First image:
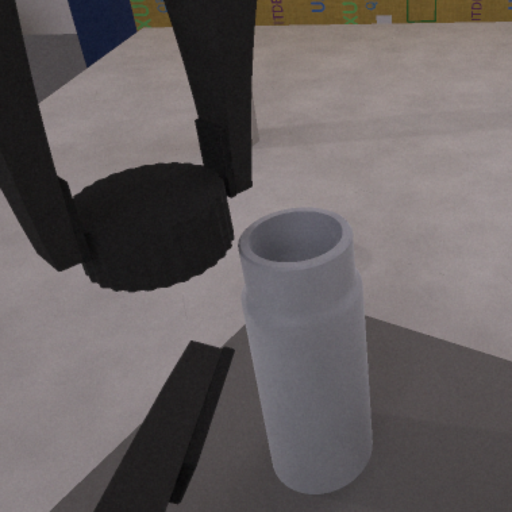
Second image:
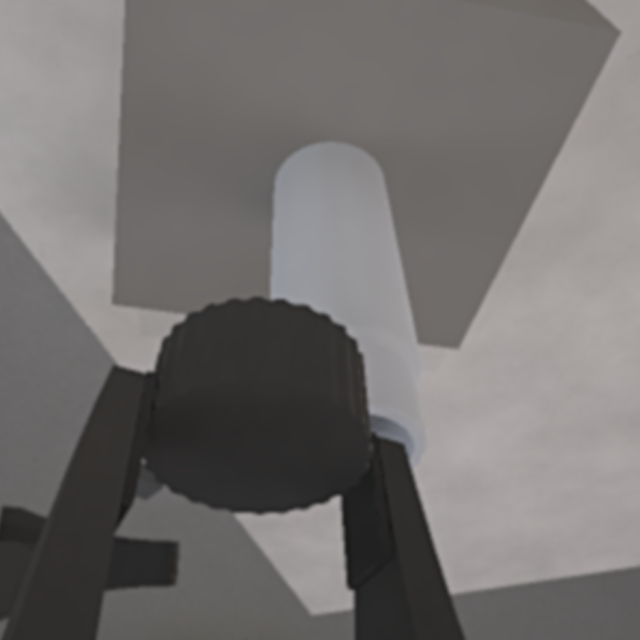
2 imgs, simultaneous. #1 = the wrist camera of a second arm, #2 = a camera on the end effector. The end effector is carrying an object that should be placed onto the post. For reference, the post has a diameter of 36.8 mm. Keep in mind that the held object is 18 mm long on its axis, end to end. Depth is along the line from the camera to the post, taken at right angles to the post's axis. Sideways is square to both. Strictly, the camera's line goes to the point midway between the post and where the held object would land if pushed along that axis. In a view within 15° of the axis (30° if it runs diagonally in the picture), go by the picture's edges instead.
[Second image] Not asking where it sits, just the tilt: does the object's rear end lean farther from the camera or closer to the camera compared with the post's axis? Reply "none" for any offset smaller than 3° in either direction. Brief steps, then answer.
Leading end at [261, 370]
10 mm back along its center line: [258, 413]
If it were straight, that would be at [259, 413]
The difference has a component of 0.1 px closer to the camera
At about 3.18 px/mm, that's 0.1 / 3.18 = 0.0 mm
Its rear end leans asin(0.0 / 10) = 0° that way
So: none

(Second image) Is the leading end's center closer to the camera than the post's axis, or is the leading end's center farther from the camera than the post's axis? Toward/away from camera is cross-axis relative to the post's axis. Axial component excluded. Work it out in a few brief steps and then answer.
The second image: leading end at [261, 370], post at [350, 450]
The first image: leading end at [162, 247], post at [296, 234]
Let g be the gap along the axis, d the offset away from the second image's camera, and s the offset to the right in the second image
s ≈ -19.2 mm
In the second image it looks -16.0 mm out along the axis: 0.85 g + 0.52 d + 0.04 s = -16.0
In the first image it looks -39.8 mm across the axis (right is positive): 0.9 d + 0.44 s = -39.8
Solving: g = 3.4 mm, d = -34.8 mm
So: Closer

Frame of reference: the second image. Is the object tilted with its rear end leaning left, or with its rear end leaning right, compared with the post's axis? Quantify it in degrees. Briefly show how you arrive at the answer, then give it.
Leading end at [261, 370]
10 mm back along its center line: [258, 413]
If it were straight, that would be at [259, 413]
The difference has a component of 0.8 px left
At about 5.24 px/mm, that's 0.8 / 5.24 = 0.2 mm
Its rear end leans asin(0.2 / 10) = 1° that way, so its leading end points right
So: Left, 1°

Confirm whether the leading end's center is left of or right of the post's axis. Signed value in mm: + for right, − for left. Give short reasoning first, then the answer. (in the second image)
Leading end at [261, 370], post at [350, 450]
Gap along the axis ≈ 3.3 mm
Pushed straight on, it lands at [261, 357]
Its miss has a component of 86.1 px left
Scale that way ≈ 4.48 px/mm
Offset = 86.1 / 4.48 = 19.2 mm
So: -19.2
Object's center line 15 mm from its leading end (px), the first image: [150, 205]
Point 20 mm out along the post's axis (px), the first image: [289, 181]
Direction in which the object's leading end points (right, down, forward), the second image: [0.01, -0.57, 0.82]
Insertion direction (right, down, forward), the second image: [0.00, -0.57, 0.82]
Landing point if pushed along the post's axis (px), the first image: [164, 256]
